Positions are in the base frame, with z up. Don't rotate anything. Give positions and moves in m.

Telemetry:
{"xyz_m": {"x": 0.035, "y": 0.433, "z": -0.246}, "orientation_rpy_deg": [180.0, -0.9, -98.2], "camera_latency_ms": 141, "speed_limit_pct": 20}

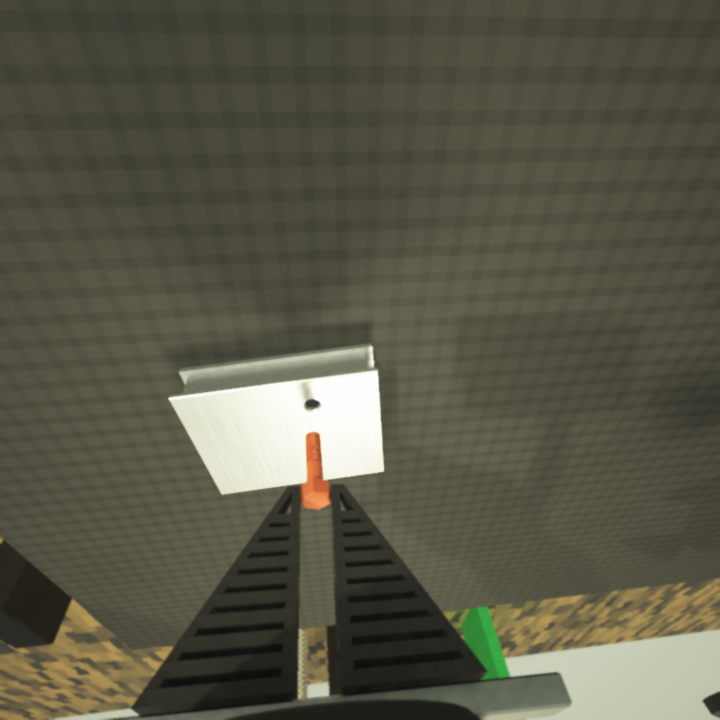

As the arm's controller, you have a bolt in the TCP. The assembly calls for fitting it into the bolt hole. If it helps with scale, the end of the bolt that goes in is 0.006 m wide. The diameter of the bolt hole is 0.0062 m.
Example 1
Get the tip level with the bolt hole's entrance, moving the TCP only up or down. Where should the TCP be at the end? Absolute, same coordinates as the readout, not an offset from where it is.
{"x": 0.035, "y": 0.433, "z": -0.258}
